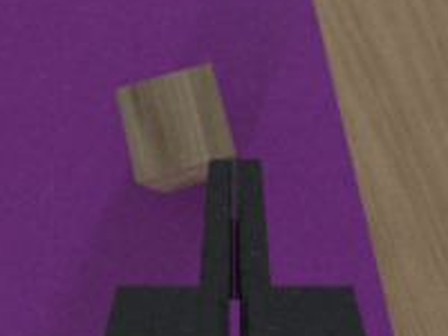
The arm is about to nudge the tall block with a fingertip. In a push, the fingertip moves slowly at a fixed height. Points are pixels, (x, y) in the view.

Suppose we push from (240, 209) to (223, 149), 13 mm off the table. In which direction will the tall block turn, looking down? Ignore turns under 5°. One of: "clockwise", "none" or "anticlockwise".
anticlockwise
